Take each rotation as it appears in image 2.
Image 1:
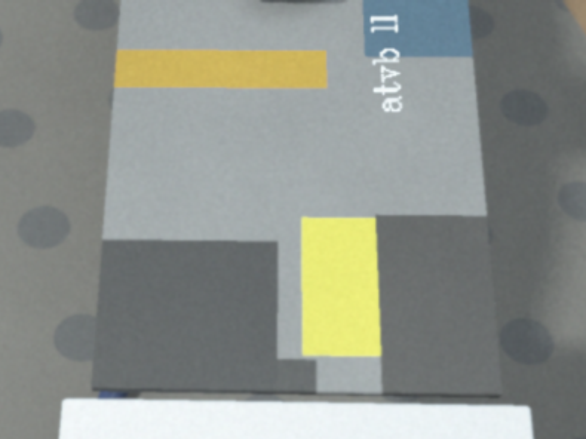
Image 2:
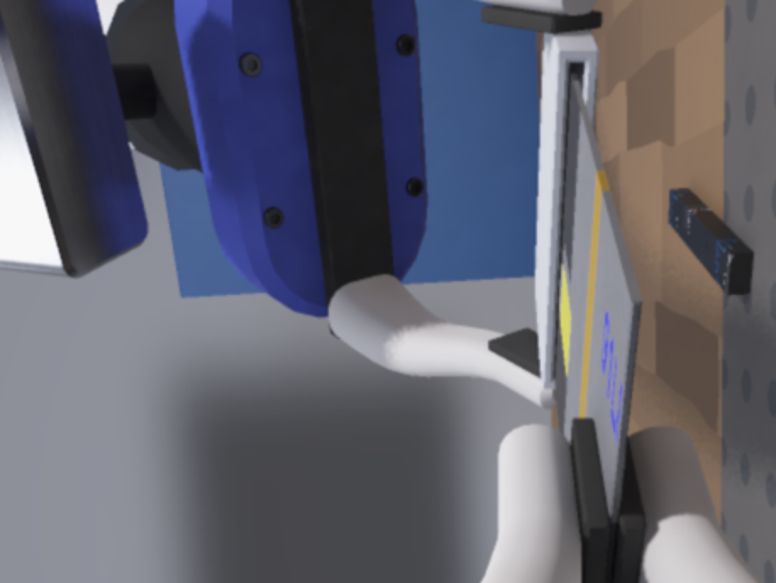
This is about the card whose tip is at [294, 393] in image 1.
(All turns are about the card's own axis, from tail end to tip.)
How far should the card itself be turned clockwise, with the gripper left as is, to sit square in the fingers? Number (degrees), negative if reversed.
0.0

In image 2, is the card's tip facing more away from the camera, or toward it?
away
